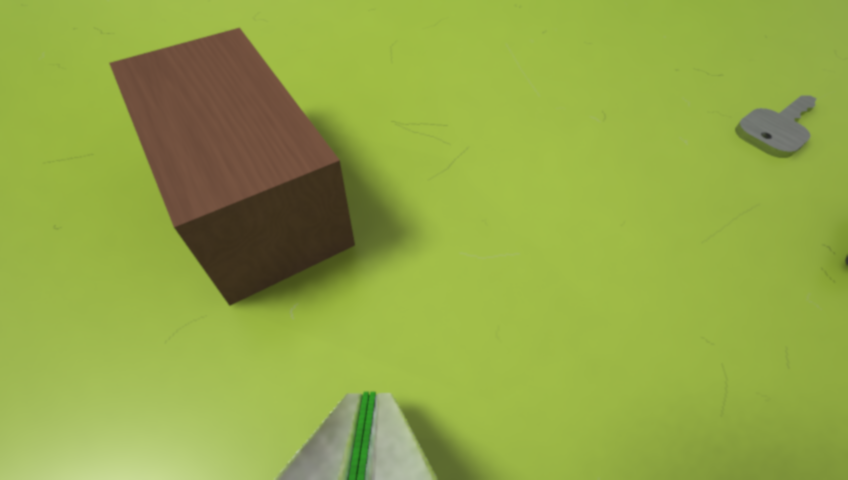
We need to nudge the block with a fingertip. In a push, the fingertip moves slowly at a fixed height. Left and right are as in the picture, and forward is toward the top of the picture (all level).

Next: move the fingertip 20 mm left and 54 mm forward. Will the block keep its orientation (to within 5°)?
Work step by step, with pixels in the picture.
The push goes from (370, 404) to (316, 220).
In the picture, it goes mostly up.
The center of mass is at (235, 156). Projected to the push's height, it's at (245, 179).
The push's line passes right of the center of mass.
Pushing up, right of the center of mass, turns it counterclockwise.
Answer: No.

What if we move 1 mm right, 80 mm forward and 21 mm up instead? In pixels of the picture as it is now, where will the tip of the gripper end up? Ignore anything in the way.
(387, 107)

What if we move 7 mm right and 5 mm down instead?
(399, 410)

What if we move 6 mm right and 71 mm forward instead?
(404, 180)
